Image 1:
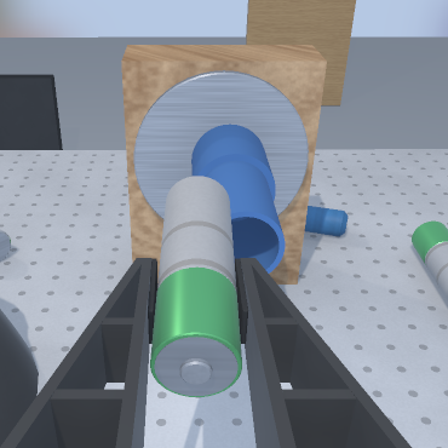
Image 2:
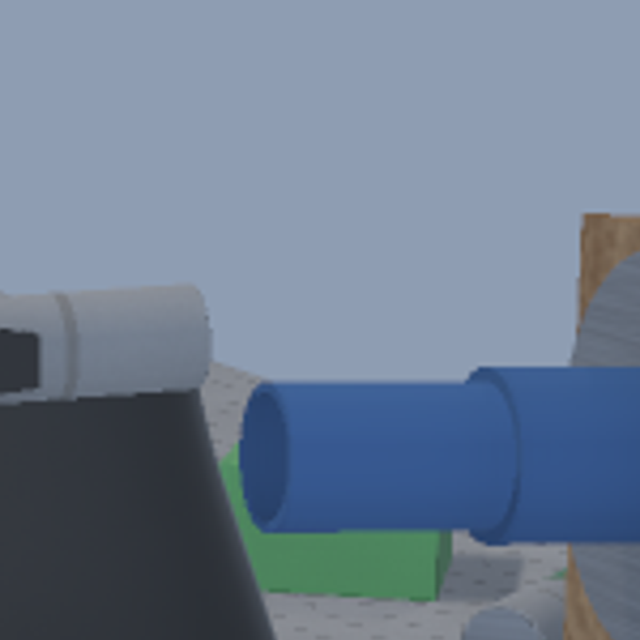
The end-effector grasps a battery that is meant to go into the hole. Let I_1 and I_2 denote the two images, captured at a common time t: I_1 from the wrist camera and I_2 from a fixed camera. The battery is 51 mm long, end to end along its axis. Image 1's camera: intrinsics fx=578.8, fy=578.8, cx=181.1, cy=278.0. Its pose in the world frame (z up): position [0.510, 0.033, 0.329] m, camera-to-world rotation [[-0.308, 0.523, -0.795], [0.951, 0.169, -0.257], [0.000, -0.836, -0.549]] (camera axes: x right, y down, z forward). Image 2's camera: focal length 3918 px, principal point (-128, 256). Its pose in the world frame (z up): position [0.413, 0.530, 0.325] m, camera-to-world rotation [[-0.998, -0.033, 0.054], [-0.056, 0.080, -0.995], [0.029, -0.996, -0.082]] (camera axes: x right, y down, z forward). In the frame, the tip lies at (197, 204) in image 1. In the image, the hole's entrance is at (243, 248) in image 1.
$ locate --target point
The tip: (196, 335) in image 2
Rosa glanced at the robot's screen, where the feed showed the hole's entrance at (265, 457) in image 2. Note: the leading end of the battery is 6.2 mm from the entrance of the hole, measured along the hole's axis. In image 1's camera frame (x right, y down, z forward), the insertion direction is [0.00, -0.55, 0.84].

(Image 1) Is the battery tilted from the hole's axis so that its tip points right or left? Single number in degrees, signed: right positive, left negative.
2

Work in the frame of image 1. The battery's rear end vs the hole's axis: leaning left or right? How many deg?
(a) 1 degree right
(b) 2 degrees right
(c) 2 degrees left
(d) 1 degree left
c

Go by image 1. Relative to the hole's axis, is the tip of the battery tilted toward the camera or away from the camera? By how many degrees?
4 degrees toward

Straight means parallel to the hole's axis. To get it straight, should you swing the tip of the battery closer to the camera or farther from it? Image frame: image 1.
farther

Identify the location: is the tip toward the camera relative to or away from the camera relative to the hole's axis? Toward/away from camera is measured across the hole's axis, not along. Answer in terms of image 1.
Toward

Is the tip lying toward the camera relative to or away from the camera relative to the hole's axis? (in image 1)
Toward
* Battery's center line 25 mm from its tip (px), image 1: (197, 271)
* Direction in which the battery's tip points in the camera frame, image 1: [0.03, -0.61, 0.79]
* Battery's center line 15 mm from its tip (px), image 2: (90, 343)
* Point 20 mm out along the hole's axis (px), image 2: (122, 458)
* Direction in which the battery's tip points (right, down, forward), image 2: [0.97, -0.06, 0.22]
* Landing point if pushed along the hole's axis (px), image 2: (239, 336)
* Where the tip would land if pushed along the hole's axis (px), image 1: (197, 192)
